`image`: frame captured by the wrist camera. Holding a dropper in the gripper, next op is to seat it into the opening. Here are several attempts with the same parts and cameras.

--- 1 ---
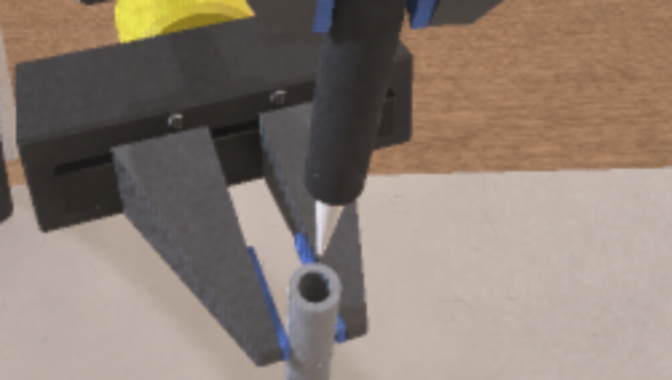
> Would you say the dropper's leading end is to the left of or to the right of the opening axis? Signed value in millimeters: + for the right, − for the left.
0.7
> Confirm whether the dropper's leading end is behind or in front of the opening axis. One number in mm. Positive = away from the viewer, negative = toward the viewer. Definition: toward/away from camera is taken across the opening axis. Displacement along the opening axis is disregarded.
-4.6
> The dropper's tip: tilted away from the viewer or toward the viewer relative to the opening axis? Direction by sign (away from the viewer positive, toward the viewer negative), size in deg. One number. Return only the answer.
3.5
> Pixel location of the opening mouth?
[314, 286]
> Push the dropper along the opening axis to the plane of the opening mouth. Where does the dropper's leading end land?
[316, 306]

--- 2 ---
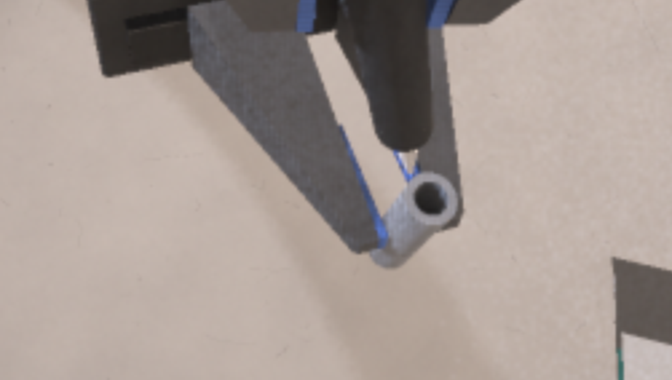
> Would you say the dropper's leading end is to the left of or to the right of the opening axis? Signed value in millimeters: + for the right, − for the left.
-6.3
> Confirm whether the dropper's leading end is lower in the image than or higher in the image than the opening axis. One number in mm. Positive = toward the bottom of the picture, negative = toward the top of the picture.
-3.7
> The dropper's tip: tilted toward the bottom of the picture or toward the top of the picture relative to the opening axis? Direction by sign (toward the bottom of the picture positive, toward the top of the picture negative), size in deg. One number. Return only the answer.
0.0
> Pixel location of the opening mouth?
[431, 198]
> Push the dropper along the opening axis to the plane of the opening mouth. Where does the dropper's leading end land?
[402, 181]

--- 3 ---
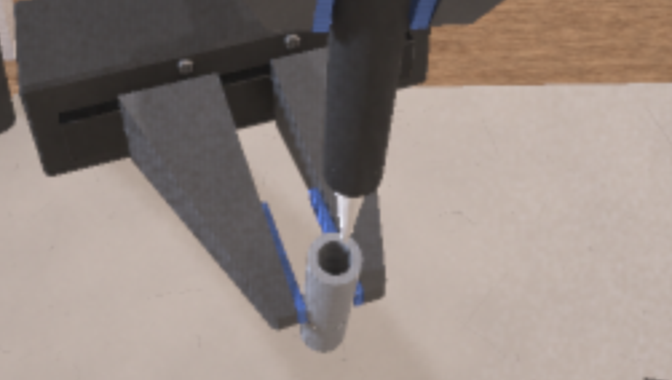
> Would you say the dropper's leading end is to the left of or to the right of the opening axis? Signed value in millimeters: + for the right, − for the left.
1.5
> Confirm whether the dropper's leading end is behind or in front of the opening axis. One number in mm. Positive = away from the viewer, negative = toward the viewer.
-0.6
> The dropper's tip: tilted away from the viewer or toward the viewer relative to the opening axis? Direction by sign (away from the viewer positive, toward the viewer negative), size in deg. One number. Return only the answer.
-0.7
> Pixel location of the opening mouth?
[334, 258]
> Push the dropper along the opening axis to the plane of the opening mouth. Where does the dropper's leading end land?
[341, 261]

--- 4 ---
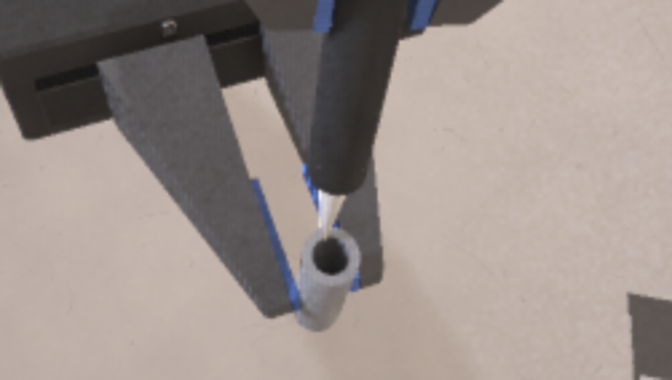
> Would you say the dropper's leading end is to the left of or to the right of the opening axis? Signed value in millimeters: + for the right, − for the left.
-2.3
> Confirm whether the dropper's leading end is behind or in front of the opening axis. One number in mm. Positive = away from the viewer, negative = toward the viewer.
3.5
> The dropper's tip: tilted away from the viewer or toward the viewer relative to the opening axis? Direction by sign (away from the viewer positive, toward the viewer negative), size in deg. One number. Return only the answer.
-8.0
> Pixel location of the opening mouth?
[330, 255]
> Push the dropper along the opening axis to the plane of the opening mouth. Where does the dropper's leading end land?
[324, 236]

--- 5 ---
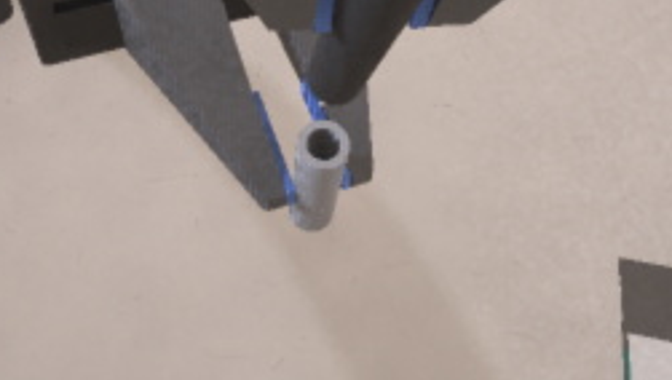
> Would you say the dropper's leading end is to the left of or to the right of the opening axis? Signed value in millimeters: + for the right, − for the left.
-1.7
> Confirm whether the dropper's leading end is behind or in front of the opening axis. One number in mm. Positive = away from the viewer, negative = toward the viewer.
7.5
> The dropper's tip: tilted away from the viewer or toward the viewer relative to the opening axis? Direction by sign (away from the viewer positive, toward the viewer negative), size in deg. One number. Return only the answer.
15.4
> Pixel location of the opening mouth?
[323, 144]
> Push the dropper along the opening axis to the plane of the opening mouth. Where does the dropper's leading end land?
[320, 113]
